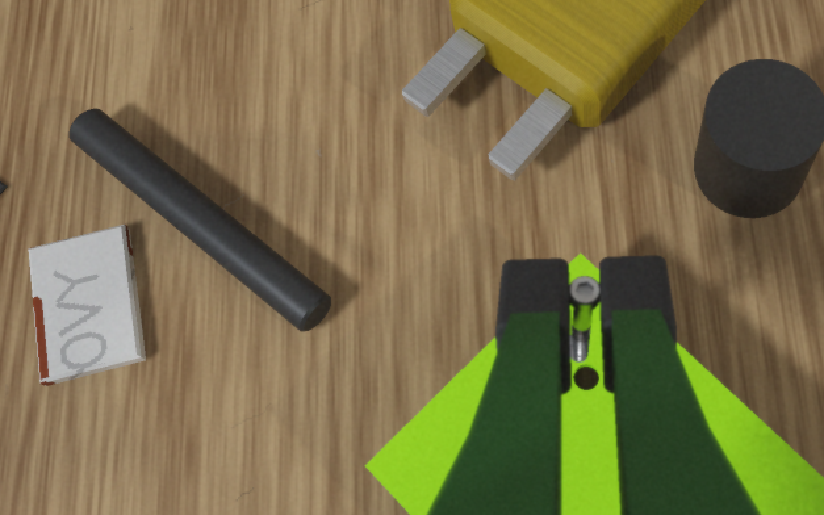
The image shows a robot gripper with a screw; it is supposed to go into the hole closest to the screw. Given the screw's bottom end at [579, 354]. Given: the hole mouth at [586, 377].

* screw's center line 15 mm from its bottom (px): [582, 317]
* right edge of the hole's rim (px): [599, 377]
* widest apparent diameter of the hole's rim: 26 px
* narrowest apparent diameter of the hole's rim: 26 px
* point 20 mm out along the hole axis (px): [585, 350]
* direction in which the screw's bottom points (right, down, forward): [-0.02, 0.52, 0.86]
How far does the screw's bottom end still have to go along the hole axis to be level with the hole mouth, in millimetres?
Hard to tell from nearly end-on: about 0 to 17 mm. A look from the side would help.
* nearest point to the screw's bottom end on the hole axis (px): [585, 360]
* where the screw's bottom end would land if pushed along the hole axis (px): [579, 371]
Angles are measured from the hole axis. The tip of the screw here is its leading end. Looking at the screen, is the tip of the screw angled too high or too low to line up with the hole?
Too low
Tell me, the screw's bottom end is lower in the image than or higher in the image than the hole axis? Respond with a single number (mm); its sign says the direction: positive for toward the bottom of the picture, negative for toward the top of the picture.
-1.0
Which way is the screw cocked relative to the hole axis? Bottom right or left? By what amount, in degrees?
left, 3 degrees
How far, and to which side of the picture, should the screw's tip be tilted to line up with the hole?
3° to the right
